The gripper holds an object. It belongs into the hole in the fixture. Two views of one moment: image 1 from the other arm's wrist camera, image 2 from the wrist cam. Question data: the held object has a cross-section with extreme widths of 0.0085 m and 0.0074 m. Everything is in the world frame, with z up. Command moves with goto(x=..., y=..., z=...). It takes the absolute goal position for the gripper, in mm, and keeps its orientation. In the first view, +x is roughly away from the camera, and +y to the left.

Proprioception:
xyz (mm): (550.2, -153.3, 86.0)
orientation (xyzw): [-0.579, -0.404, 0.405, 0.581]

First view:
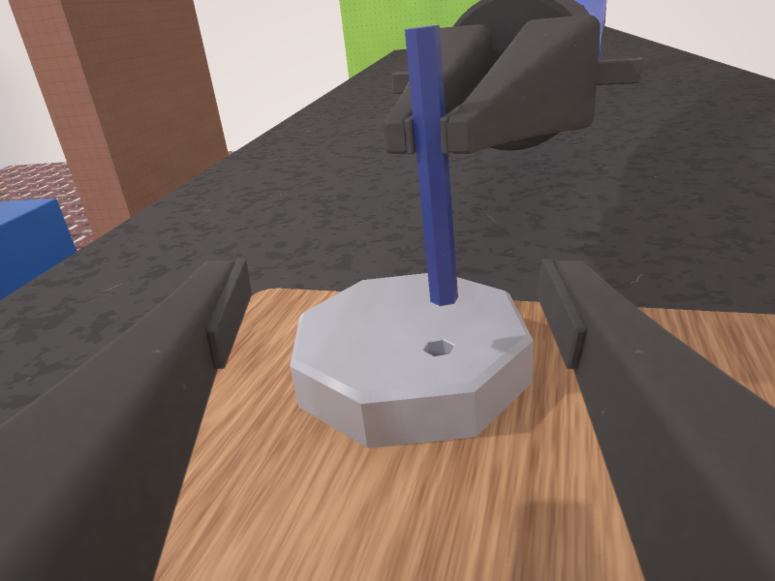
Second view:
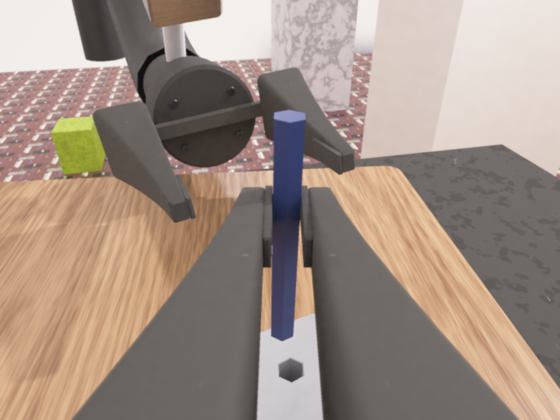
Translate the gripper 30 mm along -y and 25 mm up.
goto(x=550.2, y=-183.3, z=111.0)
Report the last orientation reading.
[-0.579, -0.404, 0.405, 0.581]
